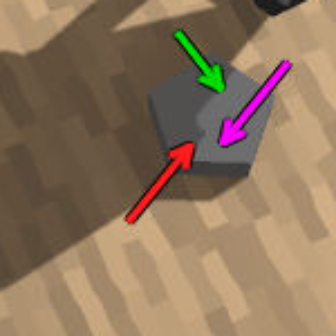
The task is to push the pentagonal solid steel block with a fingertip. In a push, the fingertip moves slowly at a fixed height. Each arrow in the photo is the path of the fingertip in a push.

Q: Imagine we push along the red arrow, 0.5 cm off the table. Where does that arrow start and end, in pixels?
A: From (130, 219) to (190, 146)

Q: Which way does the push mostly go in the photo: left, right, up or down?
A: up

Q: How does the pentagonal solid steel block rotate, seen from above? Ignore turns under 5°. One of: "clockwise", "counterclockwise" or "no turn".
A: no turn
